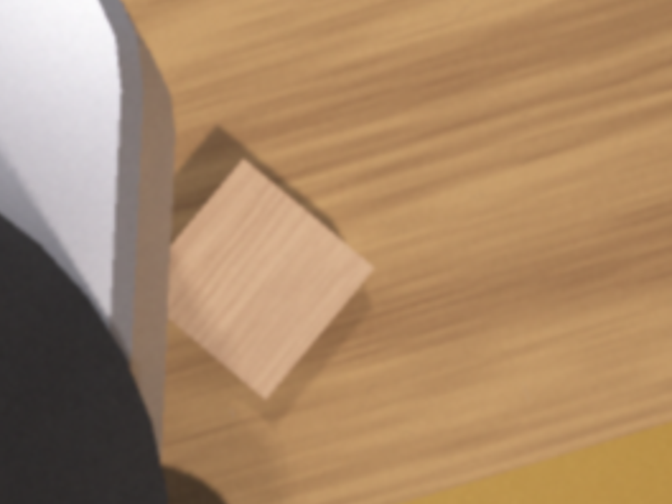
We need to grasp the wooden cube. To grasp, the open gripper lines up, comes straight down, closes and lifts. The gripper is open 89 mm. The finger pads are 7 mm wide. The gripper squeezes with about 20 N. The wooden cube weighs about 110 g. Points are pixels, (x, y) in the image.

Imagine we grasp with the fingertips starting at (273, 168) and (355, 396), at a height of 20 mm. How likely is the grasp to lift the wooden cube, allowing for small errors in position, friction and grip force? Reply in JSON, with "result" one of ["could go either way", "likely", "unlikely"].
{"result": "unlikely"}
